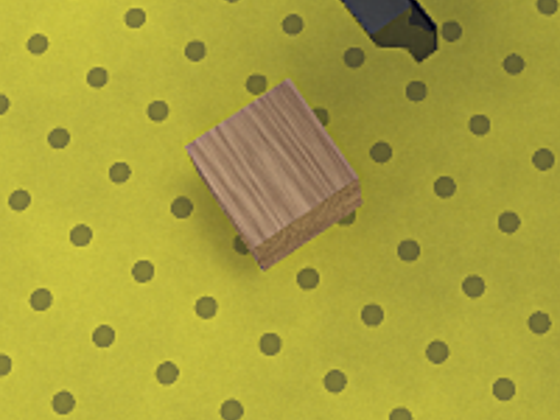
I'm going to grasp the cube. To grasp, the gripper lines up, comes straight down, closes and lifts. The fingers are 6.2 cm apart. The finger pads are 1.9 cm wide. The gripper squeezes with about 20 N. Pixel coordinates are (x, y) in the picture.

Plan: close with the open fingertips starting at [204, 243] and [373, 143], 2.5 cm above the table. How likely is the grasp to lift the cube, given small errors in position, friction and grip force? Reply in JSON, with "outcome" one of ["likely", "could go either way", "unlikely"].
{"outcome": "likely"}
